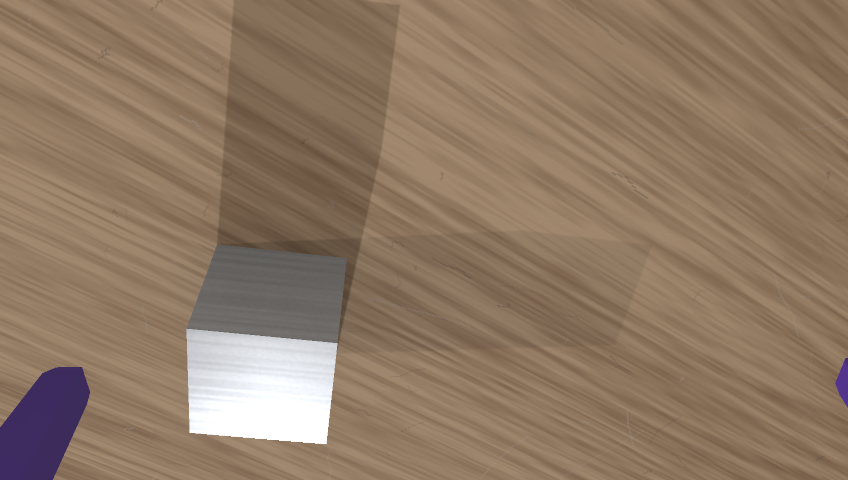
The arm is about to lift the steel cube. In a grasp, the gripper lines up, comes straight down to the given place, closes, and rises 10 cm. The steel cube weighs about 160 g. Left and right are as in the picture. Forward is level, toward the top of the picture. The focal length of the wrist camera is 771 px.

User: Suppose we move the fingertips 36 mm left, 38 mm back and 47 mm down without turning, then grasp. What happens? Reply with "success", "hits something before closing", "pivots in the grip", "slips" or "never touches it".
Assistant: success
